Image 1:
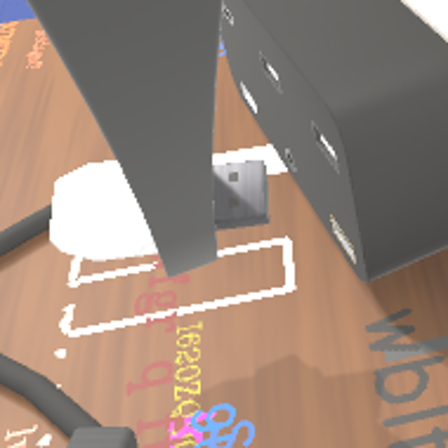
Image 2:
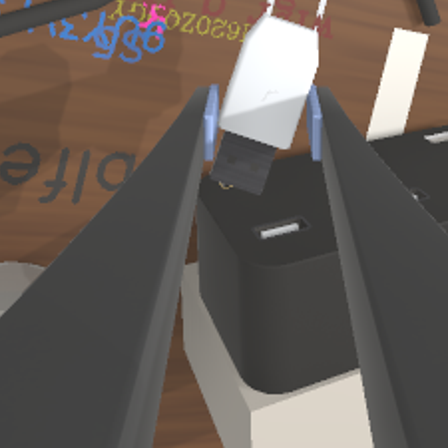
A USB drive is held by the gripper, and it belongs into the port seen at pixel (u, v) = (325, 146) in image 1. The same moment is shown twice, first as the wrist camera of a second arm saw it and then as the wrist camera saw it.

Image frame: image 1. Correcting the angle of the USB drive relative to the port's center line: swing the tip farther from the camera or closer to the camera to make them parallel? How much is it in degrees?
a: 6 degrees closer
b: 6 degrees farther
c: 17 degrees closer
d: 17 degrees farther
d
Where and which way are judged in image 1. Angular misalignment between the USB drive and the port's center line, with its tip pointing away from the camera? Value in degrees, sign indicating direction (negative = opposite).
-17
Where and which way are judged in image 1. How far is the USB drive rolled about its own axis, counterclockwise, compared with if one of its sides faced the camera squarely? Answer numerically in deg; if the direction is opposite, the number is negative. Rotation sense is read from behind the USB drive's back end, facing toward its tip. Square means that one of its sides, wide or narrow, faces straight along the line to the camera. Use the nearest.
28
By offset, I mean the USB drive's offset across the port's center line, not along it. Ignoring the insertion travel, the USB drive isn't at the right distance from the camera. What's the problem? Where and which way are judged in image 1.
It's too close to the camera.
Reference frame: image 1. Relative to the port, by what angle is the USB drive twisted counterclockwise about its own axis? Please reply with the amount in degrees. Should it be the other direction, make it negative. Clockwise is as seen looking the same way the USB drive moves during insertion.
-22
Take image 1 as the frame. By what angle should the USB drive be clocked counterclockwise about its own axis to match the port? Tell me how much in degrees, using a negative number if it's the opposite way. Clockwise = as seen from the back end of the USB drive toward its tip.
22
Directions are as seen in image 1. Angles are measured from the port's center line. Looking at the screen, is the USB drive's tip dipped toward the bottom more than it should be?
Yes
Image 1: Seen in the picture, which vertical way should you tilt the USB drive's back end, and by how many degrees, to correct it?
Down, 14°
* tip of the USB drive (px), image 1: (266, 191)
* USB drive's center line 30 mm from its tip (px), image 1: (104, 210)
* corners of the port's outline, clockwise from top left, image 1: (312, 123), (334, 152), (338, 171), (316, 140)
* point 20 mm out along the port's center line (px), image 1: (234, 180)
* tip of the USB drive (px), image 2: (235, 184)
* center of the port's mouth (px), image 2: (281, 227)
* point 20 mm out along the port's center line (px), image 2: (280, 150)
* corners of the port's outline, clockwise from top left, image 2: (254, 228), (300, 217), (308, 227), (261, 238)
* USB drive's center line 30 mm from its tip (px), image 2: (278, 57)
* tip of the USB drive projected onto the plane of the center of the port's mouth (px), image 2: (237, 252)
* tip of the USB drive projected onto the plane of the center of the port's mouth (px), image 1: (347, 160)
